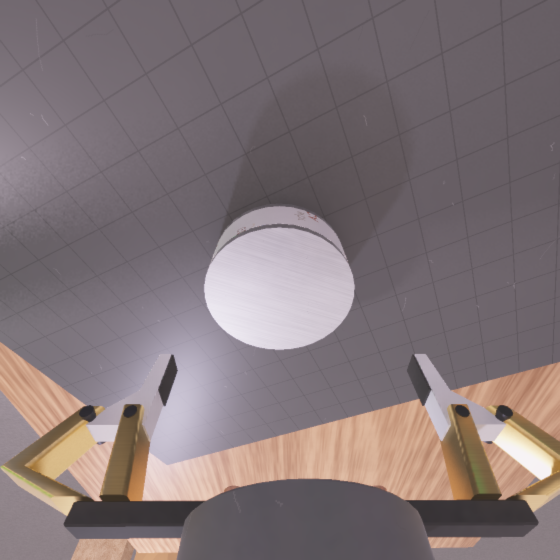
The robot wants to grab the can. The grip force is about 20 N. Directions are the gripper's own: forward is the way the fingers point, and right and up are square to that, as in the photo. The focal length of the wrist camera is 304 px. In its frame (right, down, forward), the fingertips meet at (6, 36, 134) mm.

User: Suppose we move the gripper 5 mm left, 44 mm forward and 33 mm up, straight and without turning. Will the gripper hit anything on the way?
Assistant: No.

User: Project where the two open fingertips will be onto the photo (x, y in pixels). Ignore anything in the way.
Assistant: (178, 249) and (384, 250)
